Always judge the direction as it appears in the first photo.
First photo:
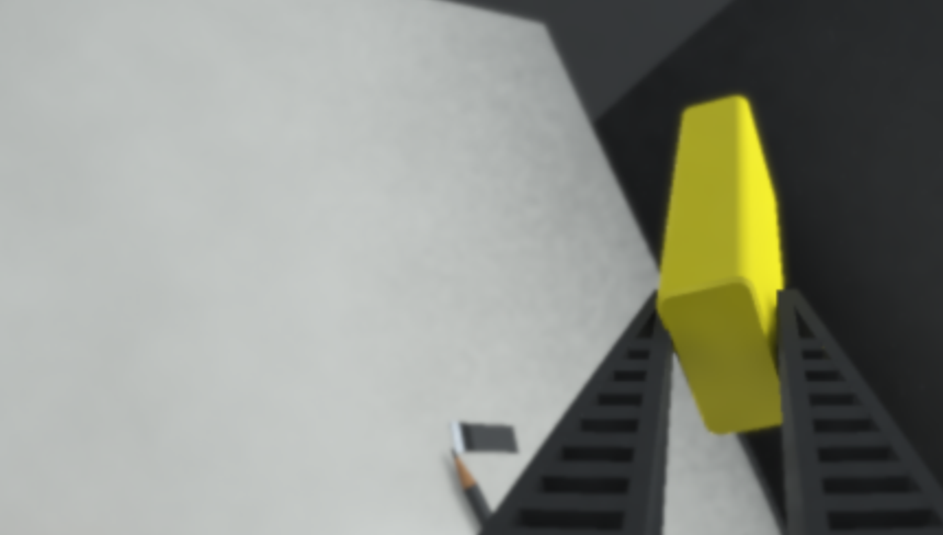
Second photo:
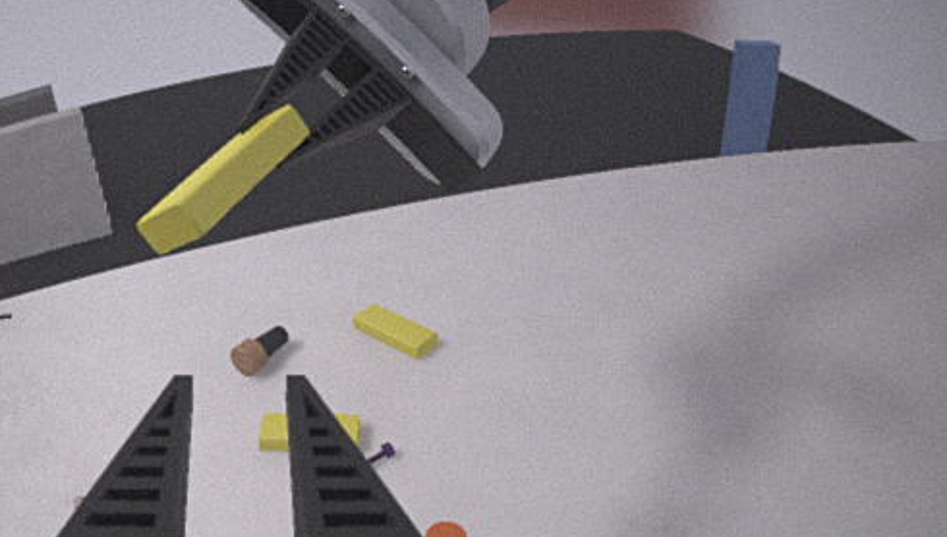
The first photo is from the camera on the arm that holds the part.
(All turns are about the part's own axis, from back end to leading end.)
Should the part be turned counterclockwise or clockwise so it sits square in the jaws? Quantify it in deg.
Clockwise, 15.5°

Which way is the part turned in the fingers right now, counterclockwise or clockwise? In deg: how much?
Counterclockwise, 15.5°
